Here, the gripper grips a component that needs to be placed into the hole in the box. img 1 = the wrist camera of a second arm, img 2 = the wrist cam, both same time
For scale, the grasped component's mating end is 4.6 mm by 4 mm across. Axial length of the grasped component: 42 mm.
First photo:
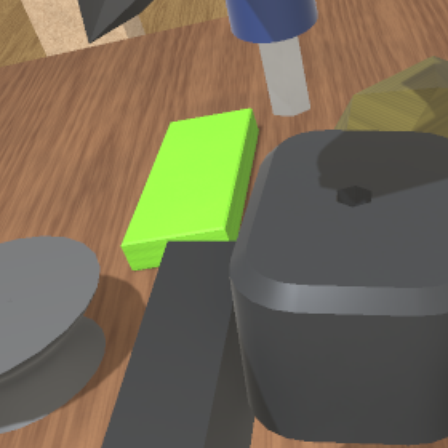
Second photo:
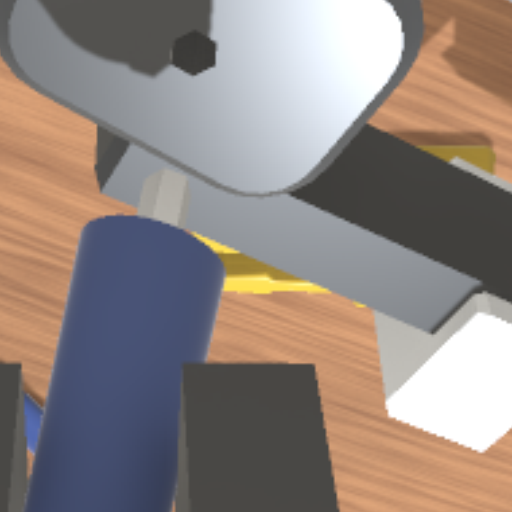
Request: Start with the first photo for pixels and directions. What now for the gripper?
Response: Swing the component's tail end 7° to the right and 2° toward the viewer, pivoting on its tip. Turn it 10° clockwise, as seen from its tail end. Move the component 6.5 mm to the right and 1.1 mm away from the viewer. Then push it straight in.
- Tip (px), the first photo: (291, 108)
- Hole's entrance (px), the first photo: (353, 196)
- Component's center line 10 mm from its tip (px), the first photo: (273, 13)
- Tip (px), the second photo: (168, 186)
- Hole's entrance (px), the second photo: (193, 53)
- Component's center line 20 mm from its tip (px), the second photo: (133, 347)
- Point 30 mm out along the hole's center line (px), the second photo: (176, 256)
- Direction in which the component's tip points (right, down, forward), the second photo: [0.18, -0.80, 0.57]
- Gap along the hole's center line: 12.0 mm
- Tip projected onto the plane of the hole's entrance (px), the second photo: (175, 112)
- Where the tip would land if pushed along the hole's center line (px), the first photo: (298, 203)
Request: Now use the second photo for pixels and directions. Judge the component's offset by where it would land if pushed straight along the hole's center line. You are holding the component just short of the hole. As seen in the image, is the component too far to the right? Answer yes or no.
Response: No
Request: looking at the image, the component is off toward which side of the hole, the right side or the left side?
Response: the left side
